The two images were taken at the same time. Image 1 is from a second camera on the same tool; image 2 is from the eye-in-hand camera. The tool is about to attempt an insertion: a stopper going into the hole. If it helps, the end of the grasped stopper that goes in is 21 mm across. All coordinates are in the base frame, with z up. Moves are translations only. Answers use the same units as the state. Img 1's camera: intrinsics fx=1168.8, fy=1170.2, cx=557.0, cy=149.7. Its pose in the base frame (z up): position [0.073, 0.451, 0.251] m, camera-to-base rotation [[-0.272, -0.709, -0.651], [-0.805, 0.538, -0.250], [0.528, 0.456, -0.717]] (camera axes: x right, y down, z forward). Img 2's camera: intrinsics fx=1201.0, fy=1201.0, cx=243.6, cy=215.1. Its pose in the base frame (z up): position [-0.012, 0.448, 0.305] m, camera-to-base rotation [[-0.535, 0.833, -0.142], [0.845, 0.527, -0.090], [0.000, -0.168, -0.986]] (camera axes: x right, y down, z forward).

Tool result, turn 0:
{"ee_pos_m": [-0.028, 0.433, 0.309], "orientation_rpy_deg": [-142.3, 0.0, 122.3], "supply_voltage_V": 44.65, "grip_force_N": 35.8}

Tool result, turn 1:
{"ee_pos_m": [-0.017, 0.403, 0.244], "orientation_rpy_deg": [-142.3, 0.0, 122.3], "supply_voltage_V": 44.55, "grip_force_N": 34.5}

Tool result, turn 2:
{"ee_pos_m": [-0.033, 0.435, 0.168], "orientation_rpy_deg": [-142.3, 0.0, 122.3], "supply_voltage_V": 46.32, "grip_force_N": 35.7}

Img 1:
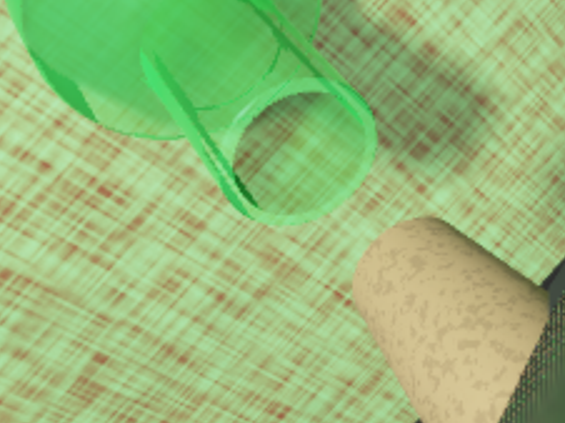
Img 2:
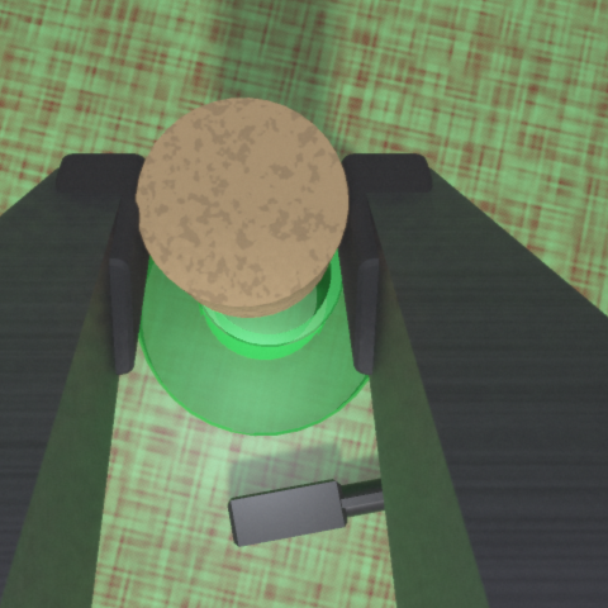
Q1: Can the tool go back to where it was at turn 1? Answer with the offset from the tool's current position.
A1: [0.016, -0.032, 0.076]
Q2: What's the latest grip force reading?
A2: 35.7 N
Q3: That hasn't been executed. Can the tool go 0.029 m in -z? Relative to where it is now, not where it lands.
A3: [0.000, 0.000, -0.029]
